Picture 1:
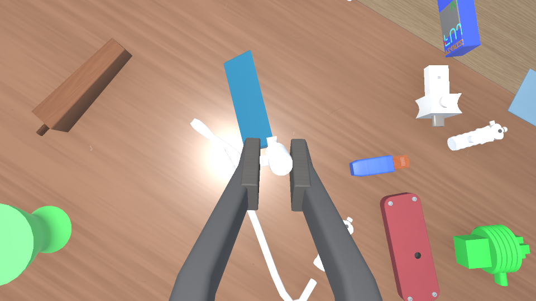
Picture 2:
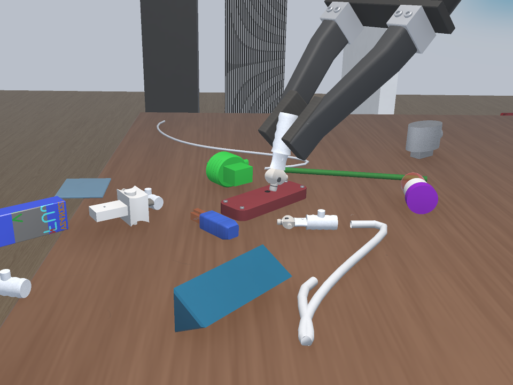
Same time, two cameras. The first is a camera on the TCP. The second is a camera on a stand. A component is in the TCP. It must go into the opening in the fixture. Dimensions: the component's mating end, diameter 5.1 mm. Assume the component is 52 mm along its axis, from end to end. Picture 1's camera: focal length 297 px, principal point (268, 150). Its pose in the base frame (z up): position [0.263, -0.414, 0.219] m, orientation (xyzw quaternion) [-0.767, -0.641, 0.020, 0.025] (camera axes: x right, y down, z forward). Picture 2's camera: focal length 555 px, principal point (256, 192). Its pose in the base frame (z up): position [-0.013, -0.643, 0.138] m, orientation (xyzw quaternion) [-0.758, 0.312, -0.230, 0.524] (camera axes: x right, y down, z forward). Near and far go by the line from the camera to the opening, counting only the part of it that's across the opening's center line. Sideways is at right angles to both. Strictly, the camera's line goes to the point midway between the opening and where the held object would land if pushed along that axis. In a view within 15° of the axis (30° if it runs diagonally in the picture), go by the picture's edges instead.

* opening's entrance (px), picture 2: (267, 191)
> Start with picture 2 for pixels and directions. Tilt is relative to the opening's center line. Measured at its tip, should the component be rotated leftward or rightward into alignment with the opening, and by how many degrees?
Rightward, 10°
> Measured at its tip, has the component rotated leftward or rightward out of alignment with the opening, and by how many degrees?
Leftward, 10°
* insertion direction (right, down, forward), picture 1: [0.00, 0.06, 1.00]
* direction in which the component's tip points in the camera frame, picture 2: [-0.21, 0.97, 0.10]
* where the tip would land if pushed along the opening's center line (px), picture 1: (270, 150)
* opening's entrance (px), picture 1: (417, 255)
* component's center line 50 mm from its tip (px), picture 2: (288, 117)
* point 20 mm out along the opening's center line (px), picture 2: (268, 171)
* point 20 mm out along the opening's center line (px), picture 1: (430, 262)
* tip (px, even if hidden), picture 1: (271, 144)
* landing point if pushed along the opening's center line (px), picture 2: (270, 269)
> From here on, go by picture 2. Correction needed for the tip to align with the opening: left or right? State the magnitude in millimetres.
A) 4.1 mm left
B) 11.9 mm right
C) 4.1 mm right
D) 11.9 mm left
A
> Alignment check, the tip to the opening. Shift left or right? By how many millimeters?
left, 4.1 mm
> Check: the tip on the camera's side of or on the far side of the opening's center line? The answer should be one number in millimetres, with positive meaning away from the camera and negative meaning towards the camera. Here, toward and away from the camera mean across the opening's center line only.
-159.6
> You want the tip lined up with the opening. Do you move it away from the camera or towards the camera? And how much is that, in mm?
away, 159.6 mm
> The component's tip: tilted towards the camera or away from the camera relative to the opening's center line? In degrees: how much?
towards, 14°
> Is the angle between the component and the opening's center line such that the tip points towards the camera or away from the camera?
towards
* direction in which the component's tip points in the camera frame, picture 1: [-0.09, -0.23, 0.97]
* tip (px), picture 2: (272, 190)
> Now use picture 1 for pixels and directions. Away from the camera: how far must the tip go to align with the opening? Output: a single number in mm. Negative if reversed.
155.8
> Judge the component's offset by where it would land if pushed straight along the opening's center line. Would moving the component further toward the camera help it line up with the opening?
No
